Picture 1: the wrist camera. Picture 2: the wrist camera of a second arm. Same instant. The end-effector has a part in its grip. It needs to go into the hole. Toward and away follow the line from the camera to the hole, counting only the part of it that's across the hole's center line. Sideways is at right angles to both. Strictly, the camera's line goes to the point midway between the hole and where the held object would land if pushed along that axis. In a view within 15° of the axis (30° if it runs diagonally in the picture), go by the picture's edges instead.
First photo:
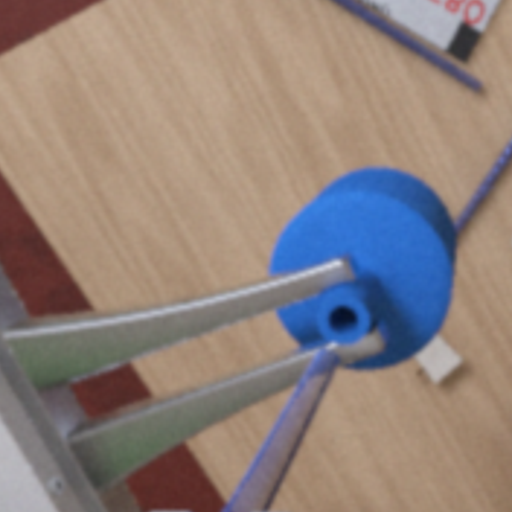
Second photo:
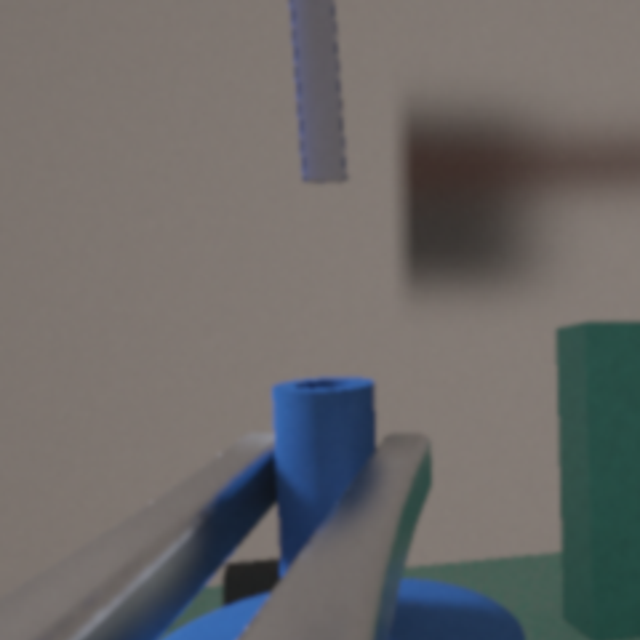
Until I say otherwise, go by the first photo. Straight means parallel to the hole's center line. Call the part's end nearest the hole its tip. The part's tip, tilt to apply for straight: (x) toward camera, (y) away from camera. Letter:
x

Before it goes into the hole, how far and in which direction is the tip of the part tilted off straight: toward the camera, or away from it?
3° away from the camera

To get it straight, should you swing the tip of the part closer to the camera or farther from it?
closer

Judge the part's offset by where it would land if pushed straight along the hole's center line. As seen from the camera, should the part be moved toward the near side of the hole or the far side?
near

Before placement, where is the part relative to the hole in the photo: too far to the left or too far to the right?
It's too far to the right.

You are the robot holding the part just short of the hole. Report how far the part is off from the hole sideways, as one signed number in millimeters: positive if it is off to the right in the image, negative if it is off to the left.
+0.7 mm
